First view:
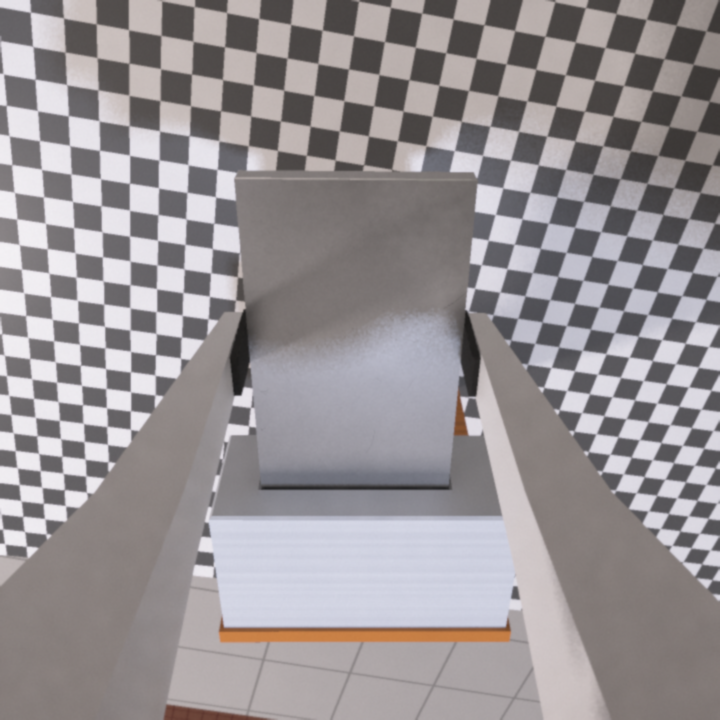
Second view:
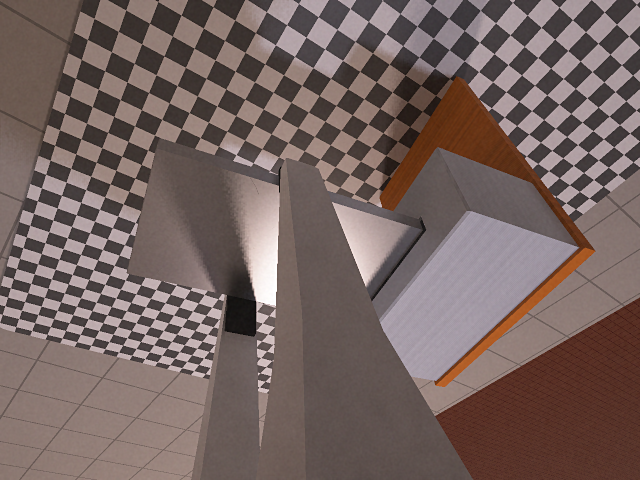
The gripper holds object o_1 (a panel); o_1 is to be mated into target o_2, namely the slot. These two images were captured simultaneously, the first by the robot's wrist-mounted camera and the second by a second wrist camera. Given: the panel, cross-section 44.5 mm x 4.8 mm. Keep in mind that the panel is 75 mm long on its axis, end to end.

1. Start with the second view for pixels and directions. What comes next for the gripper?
It's lined up and straight, so slide it straight in.
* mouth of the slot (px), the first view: (355,480)
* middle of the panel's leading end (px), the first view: (355,480)
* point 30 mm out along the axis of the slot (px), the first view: (355,376)
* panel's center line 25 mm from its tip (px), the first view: (355,394)
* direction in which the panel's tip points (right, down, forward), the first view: [-0.01, 0.85, 0.53]
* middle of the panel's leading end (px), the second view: (384,274)
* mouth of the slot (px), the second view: (384,274)
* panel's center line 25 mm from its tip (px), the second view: (312,256)
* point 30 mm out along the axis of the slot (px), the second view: (297,252)
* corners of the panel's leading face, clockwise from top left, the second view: (419,219), (423,230), (354,322), (352,311)
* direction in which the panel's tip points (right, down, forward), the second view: [0.91, 0.25, 0.33]
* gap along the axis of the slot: 0.1 mm
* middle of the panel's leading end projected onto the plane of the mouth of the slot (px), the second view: (384,274)
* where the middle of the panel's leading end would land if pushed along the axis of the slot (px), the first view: (355,480)
